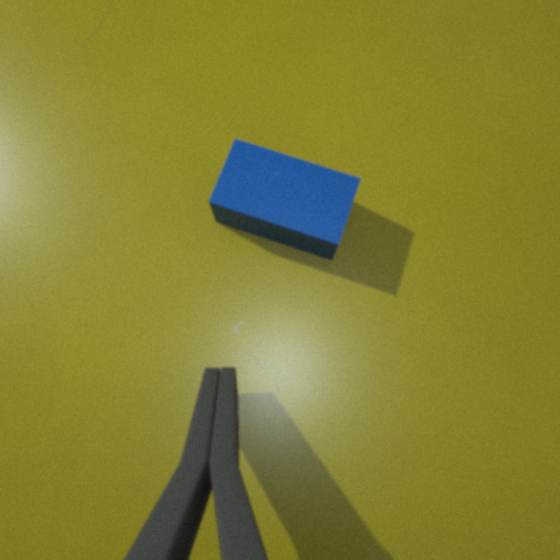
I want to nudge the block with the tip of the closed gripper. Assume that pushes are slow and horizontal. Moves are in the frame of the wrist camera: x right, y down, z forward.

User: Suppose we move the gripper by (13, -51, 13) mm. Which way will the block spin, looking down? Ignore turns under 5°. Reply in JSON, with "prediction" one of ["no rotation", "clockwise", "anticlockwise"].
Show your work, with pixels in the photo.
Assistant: The push goes from (221, 382) to (270, 205).
In the photo, it goes mostly up.
The center of mass is at (284, 201).
The push's line passes left of the center of mass.
Pushing up, left of the center of mass, turns it clockwise.
Answer: {"prediction": "clockwise"}
